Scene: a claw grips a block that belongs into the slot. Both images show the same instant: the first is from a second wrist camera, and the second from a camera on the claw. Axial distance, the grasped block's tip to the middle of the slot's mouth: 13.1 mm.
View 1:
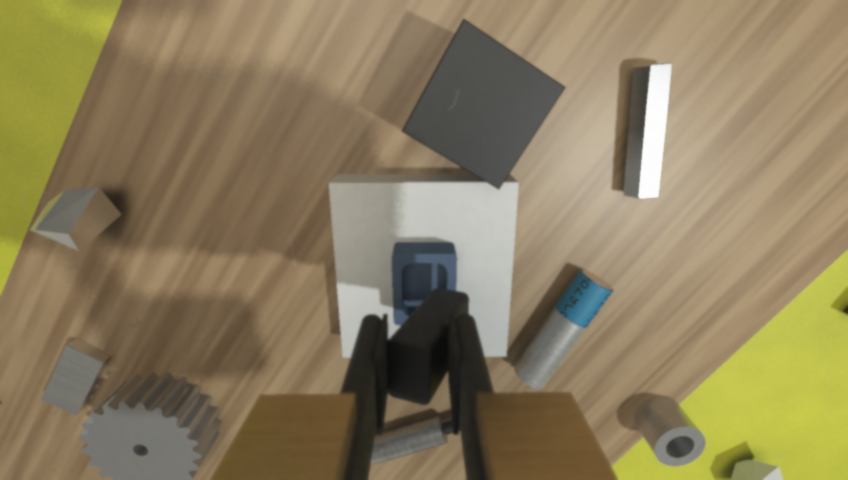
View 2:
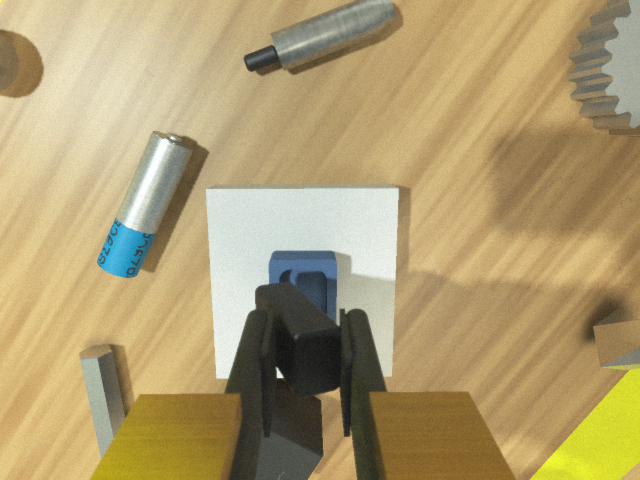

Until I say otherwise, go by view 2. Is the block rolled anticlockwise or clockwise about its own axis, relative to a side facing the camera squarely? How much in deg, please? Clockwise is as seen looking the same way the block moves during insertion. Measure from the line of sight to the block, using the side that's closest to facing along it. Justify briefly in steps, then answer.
Across its tip, its midline runs from (256, 312) to (292, 307)
Square to the camera, that would run from (260, 322) to (289, 297)
So it's rolled about 35° clockwise
Answer: clockwise, 35°
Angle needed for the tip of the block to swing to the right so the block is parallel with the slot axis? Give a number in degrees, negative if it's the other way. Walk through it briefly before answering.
Tip at (274, 310)
30 mm back along its center line: (313, 356)
If it were straight, that would be at (265, 358)
The difference has a component of 48.1 px to the right
At about 4.36 px/mm, that's 48.1 / 4.36 = 11.0 mm
Its rear end leans asin(11.0 / 30) = 22° that way, so its tip points to the left
Answer: 22
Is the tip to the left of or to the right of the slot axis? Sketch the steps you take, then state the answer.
Tip at (274, 310), slot at (303, 299)
Gap along the axis ≈ 13.1 mm
Pushed straight in, it lands at (278, 294)
Its miss has a component of 25.5 px to the left
Scale that way ≈ 3.14 px/mm
Offset = 25.5 / 3.14 = 8.1 mm
Answer: left
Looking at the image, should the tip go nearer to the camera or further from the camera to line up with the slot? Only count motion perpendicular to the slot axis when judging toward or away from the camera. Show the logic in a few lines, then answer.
View 2: tip at (274, 310), slot at (303, 299)
View 1: tip at (450, 314), slot at (424, 290)
Let g be the gap along the axis, d the offset away from view 2's camera, and s the offset to the right in view 2
s ≈ -8.1 mm
In view 2 it looks 3.3 mm out along the axis: 0.34 g + 0.94 d + 0.07 s = 3.3
In view 1 it looks 7.2 mm out along the axis: 0.43 g - 0.89 d - 0.12 s = 7.2
Solving: g = 13.2 mm, d = -0.6 mm
Answer: further
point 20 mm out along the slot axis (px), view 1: (424, 320)
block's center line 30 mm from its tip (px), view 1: (412, 366)
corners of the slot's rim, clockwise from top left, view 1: (401, 263), (447, 262), (446, 317), (402, 317)
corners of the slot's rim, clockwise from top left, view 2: (278, 269), (326, 269), (326, 328), (280, 328)
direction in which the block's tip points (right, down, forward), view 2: [-0.39, -0.23, 0.89]
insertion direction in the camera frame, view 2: [-0.02, -0.22, 0.98]
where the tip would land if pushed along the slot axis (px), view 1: (448, 295)
